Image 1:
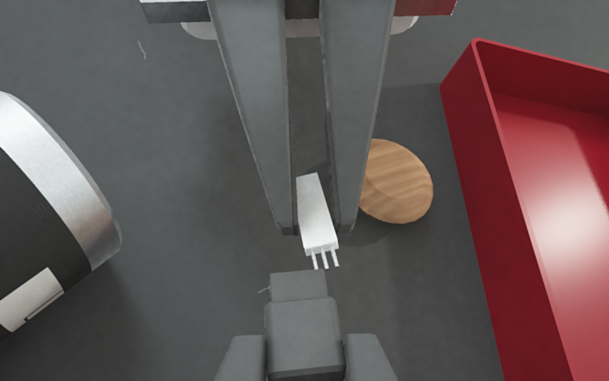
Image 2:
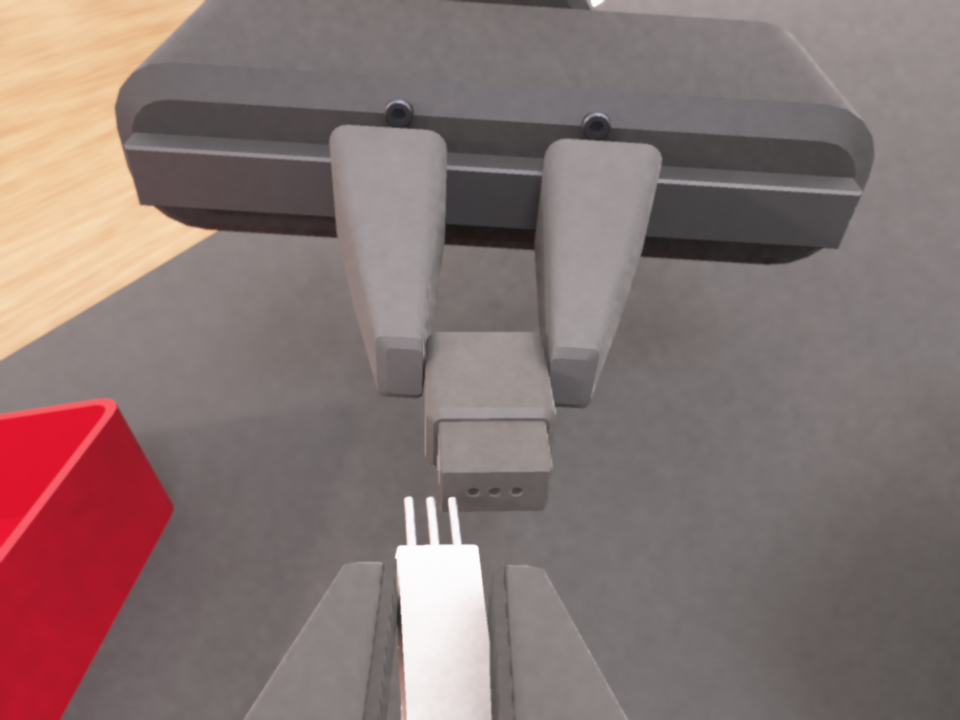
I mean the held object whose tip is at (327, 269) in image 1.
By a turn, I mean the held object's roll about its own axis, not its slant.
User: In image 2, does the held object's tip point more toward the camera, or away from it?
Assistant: Away
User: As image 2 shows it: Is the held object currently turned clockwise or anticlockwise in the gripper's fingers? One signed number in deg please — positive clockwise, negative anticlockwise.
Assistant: 8.8
